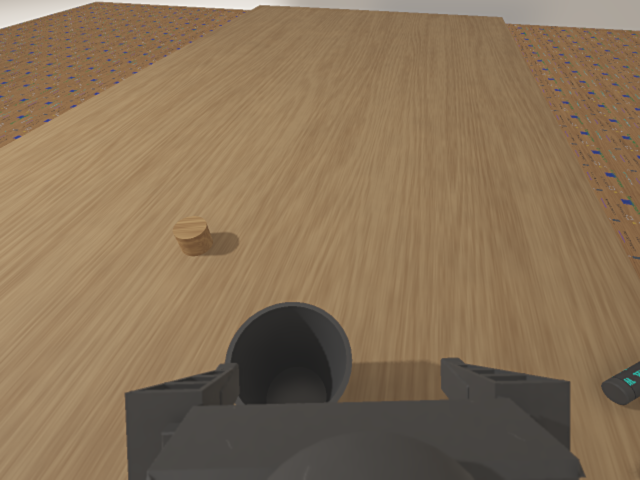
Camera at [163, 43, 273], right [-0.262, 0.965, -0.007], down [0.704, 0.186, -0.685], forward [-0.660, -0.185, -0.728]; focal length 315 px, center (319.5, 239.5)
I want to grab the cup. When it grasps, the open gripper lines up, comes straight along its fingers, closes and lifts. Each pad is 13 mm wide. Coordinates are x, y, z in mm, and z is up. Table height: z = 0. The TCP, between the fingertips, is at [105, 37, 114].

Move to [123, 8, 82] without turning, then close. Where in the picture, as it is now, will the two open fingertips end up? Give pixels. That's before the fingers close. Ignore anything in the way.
[187, 419] and [369, 414]

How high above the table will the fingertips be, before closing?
82 mm

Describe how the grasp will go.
It slips out as the fingers close.
